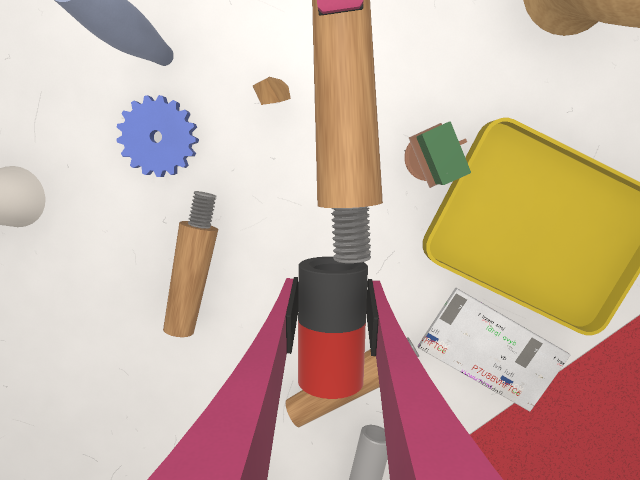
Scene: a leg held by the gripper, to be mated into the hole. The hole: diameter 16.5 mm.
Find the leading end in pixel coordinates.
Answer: [352, 259]

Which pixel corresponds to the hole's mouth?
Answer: [333, 264]

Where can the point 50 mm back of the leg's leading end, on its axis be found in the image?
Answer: [346, 134]

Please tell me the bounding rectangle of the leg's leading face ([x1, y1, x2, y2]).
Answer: [335, 255, 369, 263]

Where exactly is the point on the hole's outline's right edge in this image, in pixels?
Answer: [353, 265]

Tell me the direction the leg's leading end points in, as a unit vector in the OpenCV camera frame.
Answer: [0.06, 0.98, 0.19]

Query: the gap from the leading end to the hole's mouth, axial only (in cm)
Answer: 0.19 cm

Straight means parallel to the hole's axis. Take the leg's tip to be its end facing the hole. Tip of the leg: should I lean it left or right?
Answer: Left.

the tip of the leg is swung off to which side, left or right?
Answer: right

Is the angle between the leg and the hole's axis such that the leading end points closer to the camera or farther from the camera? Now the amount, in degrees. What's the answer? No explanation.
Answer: 0°
